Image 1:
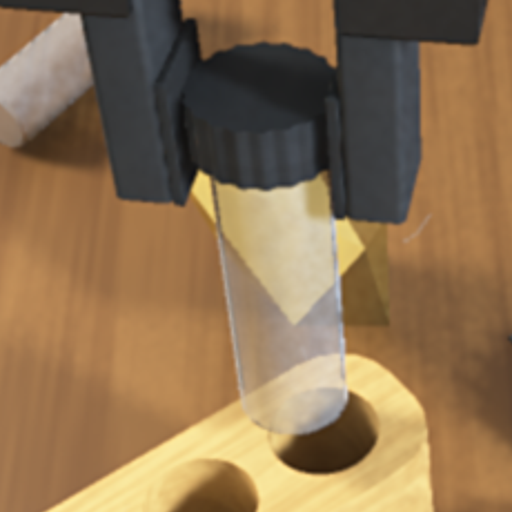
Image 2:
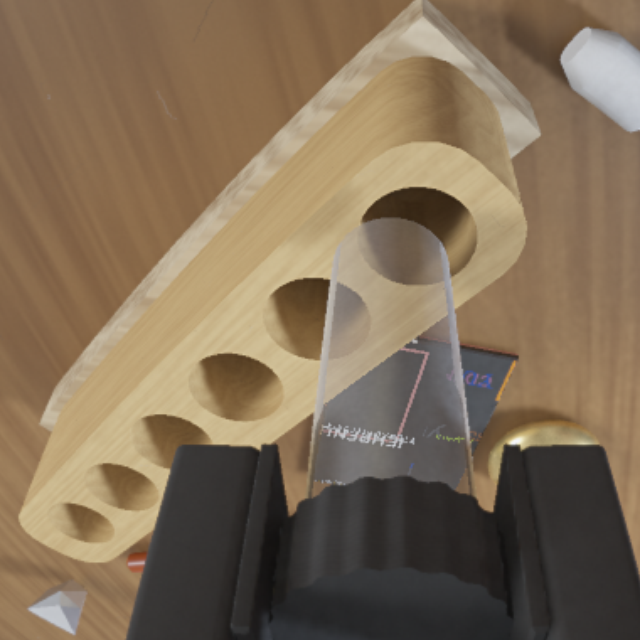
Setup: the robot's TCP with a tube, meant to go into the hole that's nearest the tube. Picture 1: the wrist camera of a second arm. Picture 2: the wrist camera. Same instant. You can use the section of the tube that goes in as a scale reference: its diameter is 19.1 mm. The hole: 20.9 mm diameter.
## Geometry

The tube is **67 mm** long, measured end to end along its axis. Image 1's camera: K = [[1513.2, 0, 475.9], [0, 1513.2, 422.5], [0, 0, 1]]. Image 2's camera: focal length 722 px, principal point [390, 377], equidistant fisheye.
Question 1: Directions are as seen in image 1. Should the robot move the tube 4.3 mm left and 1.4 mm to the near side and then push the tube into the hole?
Not yet. That move goes the wrong way. Tilt the tube's rear end 3° left and 4° to the near side, pivoting on its tip. Shift the tube 4.3 mm right and 1.4 mm to the near side. Then slide it straight in.
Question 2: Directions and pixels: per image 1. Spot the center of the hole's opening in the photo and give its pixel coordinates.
[323, 430]
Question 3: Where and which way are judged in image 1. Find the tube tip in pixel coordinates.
[294, 399]
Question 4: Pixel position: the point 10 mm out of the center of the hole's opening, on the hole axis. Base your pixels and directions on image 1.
[318, 395]
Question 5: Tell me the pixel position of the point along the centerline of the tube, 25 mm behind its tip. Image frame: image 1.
[284, 297]
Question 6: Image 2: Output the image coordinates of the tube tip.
[390, 266]
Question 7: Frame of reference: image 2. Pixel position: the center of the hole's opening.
[417, 238]
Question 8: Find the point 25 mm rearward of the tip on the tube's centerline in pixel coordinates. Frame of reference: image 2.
[390, 360]
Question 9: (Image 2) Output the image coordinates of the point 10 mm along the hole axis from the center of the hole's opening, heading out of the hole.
[418, 272]
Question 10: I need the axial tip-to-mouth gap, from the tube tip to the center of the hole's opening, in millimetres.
8.3
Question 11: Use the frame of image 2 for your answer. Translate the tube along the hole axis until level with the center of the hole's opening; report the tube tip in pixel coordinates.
[391, 238]
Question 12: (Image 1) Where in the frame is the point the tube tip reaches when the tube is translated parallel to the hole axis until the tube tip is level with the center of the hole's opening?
[299, 428]
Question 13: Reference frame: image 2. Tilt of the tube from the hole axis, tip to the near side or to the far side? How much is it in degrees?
5° to the far side
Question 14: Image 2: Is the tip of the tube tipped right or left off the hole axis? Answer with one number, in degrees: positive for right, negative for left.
-1
